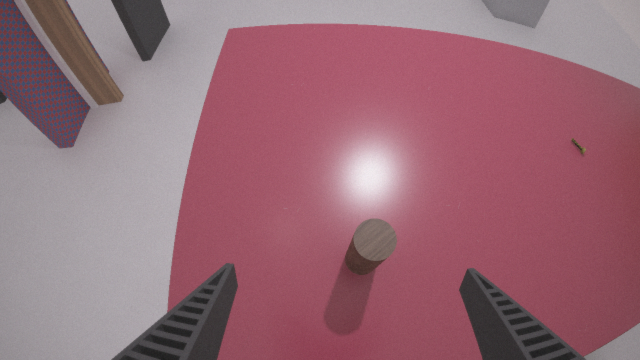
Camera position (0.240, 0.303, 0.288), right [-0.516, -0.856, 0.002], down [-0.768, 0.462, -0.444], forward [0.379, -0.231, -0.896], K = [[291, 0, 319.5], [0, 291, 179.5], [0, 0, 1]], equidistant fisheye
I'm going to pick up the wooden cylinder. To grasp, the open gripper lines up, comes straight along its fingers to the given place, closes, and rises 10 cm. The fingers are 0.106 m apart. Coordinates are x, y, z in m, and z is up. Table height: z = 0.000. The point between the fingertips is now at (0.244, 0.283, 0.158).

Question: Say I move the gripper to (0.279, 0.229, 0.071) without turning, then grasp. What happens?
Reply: It's held firmly, and lifts cleanly.
